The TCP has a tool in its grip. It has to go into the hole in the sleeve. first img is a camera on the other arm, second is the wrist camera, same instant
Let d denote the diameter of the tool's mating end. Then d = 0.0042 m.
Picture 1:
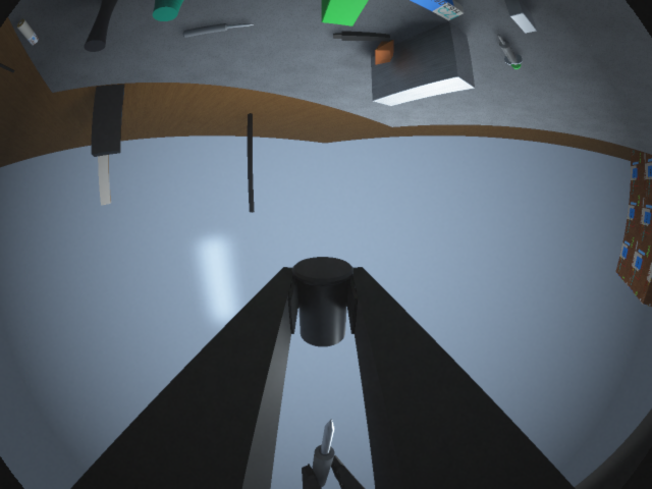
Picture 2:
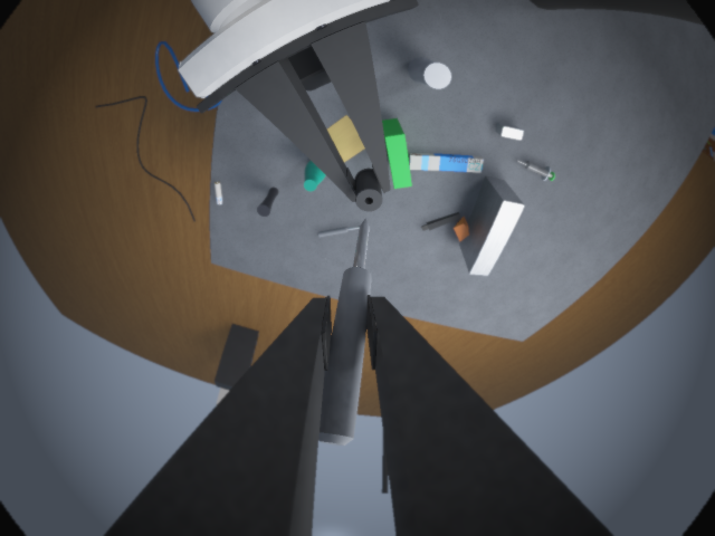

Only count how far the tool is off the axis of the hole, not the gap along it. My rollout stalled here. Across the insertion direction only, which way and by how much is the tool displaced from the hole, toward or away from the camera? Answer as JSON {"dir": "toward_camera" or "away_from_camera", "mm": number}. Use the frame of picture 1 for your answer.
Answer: {"dir": "toward_camera", "mm": 13.2}
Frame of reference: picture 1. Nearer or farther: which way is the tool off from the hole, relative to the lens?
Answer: Nearer
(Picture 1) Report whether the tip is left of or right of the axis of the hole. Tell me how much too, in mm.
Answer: 3.7 mm right
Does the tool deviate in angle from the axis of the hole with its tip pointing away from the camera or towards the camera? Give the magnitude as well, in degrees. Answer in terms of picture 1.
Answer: 1.8 degrees away
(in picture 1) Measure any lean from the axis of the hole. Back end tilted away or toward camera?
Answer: toward
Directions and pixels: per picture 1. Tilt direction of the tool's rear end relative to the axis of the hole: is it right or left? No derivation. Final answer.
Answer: left
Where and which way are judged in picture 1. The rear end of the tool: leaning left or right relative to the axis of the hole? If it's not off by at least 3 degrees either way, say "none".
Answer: left
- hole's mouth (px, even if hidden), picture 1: [322, 333]
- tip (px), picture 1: [331, 419]
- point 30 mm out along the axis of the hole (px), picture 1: [322, 386]
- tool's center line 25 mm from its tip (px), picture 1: [325, 445]
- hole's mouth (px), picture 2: [369, 200]
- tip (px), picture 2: [365, 218]
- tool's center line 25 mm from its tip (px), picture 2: [359, 259]
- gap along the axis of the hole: 36.3 mm
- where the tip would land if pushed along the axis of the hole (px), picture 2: [365, 180]
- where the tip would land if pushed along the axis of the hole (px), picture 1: [333, 359]
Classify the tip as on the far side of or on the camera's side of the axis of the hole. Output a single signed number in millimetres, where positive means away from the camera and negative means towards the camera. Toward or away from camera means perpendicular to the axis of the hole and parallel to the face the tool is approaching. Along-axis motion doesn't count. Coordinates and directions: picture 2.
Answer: -13.6
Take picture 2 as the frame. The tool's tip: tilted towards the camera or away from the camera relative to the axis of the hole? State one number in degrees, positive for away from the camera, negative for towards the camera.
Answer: 0.0
